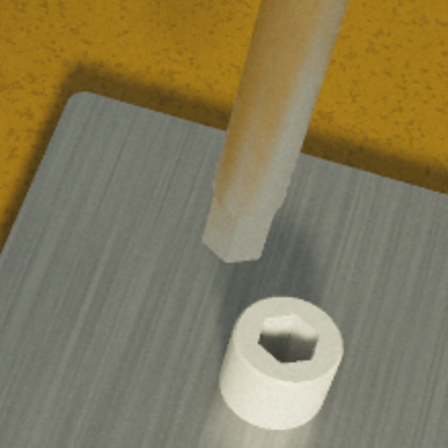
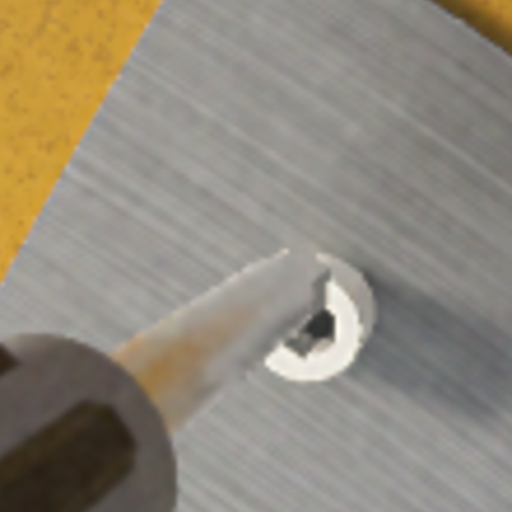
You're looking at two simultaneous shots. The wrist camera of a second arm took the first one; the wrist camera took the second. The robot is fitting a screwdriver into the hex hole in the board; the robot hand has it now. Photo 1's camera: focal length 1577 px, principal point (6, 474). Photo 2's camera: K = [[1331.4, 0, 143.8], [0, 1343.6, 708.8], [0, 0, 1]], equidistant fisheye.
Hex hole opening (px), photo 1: (288, 338)
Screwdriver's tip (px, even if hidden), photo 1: (234, 239)
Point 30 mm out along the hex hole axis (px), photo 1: (340, 195)
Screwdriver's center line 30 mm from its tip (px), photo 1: (282, 77)
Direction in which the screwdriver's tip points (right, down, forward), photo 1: [-0.04, 0.46, 0.89]
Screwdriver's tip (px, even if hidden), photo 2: (298, 281)
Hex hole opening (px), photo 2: (305, 328)
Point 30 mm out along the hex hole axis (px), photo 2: (255, 392)
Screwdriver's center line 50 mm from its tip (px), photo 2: (146, 393)
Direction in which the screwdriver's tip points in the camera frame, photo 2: [0.35, -0.46, 0.82]
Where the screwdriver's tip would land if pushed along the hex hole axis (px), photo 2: (328, 248)
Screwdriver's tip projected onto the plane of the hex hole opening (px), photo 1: (207, 334)

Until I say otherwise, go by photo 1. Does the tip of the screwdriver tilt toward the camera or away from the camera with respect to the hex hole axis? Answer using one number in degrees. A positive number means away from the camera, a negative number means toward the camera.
3.4

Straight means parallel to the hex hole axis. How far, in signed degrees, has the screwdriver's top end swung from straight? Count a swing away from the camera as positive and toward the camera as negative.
-3.4°

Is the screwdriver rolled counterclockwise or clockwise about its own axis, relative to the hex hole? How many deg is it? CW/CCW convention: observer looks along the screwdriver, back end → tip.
Clockwise, 0.8°

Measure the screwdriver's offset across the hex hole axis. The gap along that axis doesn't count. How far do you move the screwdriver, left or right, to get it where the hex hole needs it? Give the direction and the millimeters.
10.7 mm right

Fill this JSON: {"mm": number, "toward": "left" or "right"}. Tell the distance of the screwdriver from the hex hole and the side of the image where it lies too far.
{"mm": 10.7, "toward": "left"}
